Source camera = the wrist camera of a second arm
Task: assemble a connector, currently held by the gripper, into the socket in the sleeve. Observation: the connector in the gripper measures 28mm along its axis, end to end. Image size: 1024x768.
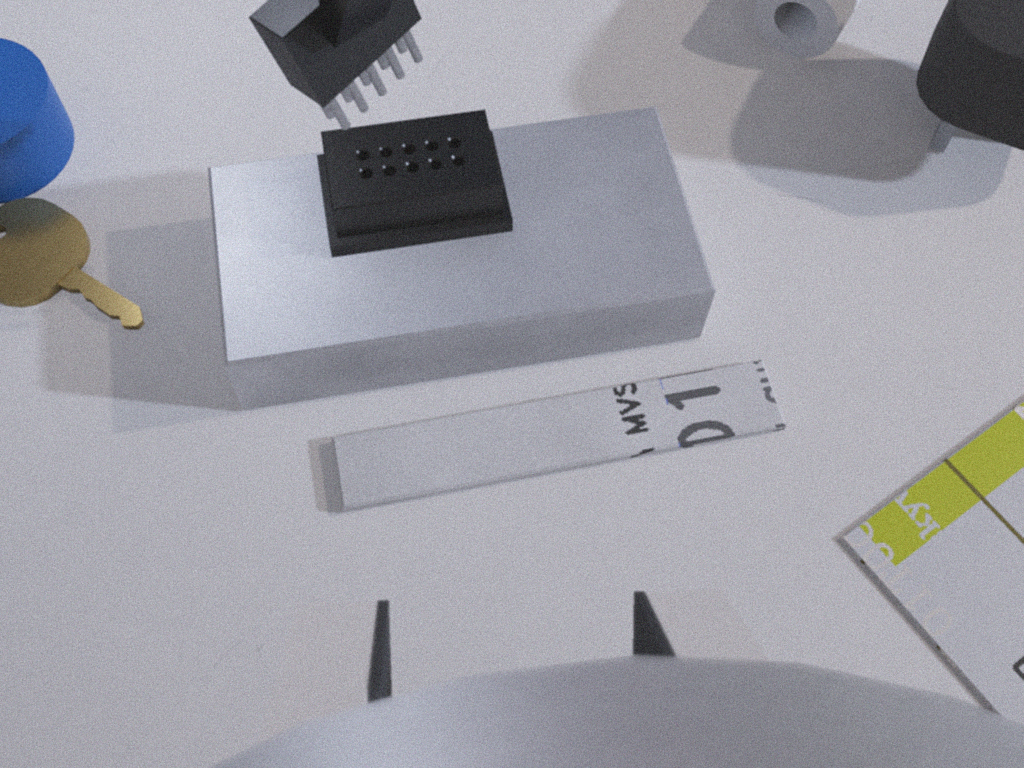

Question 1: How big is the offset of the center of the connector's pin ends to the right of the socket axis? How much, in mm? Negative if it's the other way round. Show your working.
Lower end at (374, 87), socket at (410, 157)
Gap along the axis ≈ 22.5 mm
Pushed straight in, it lands at (383, 158)
Its miss has a component of 26.7 px to the left
Scale that way ≈ 4.58 px/mm
Offset = 26.7 / 4.58 = 5.8 mm
So: -5.8
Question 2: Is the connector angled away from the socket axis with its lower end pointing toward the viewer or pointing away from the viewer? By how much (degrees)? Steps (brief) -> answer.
Lower end at (374, 87)
10 mm back along its center line: (355, 51)
If it were straight, that would be at (370, 51)
The difference has a component of 3.3 px away from the viewer
At about 3.89 px/mm, that's 3.3 / 3.89 = 0.8 mm
Its tail end leans asin(0.8 / 10) = 5° that way, so its lower end points toward the viewer
So: 5° toward
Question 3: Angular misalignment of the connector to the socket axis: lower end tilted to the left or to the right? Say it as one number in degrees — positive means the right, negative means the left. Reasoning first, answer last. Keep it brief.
Lower end at (374, 87)
10 mm back along its center line: (355, 51)
If it were straight, that would be at (370, 51)
The difference has a component of 14.7 px to the left
At about 5.19 px/mm, that's 14.7 / 5.19 = 2.8 mm
Its tail end leans asin(2.8 / 10) = 16° that way, so its lower end points to the right
So: 16
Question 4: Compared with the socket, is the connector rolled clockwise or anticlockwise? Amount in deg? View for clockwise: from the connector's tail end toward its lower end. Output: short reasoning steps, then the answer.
Across its lower end, its midline runs from (335, 123) to (414, 51)
Matched to the socket, that would run from (324, 105) to (426, 69)
So it's rolled about 34° anticlockwise
So: 34° anticlockwise
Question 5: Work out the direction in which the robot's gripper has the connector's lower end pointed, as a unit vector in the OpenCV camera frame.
[0.27, 0.48, 0.83]
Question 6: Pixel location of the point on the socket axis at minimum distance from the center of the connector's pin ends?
(404, 86)
